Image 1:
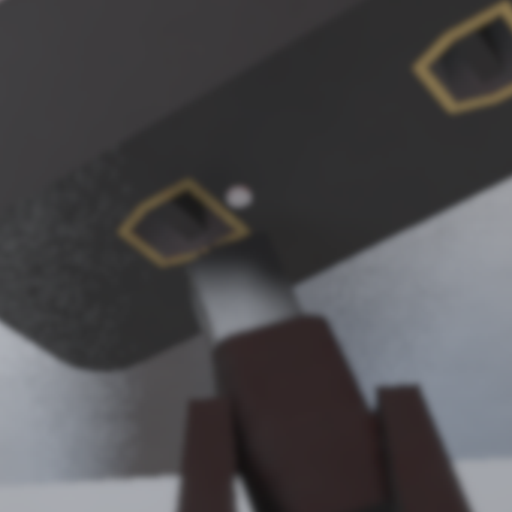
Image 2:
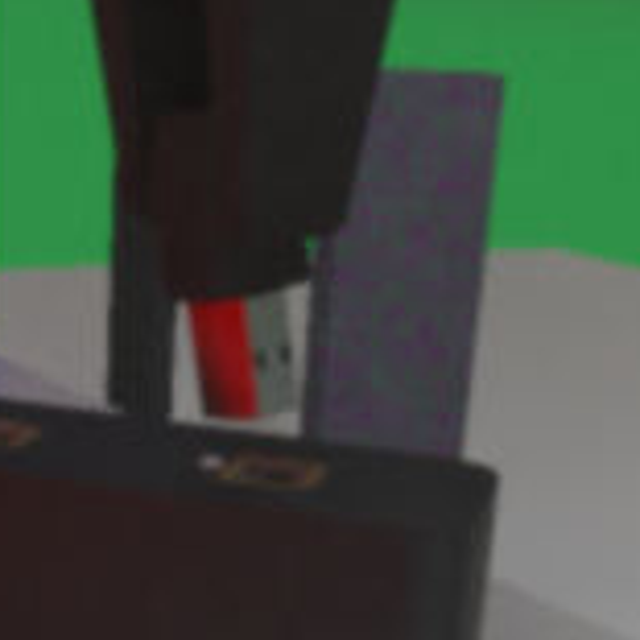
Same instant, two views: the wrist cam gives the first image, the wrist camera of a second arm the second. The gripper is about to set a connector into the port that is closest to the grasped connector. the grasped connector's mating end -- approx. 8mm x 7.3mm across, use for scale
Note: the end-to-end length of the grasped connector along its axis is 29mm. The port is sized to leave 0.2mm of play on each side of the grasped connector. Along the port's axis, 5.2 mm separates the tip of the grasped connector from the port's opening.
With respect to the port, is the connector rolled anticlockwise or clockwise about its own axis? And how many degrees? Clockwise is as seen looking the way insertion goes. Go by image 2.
32 deg clockwise

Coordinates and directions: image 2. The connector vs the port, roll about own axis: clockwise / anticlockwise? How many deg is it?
32 deg clockwise

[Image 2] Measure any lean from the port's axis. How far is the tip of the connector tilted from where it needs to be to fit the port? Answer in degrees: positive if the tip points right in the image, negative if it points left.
+11°

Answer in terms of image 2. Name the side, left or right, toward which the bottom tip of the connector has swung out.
right

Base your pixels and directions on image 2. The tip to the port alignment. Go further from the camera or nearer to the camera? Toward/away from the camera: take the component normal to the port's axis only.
Nearer
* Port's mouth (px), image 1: (179, 227)
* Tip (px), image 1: (228, 270)
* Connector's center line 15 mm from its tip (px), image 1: (282, 397)
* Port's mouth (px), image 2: (274, 472)
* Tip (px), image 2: (255, 412)
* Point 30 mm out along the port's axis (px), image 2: (296, 162)
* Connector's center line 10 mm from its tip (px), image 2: (242, 312)
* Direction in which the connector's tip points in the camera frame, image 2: [0.12, 0.93, 0.35]
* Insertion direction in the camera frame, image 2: [-0.07, 0.91, 0.40]
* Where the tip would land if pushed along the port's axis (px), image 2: (252, 462)
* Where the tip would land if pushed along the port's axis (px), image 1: (220, 225)
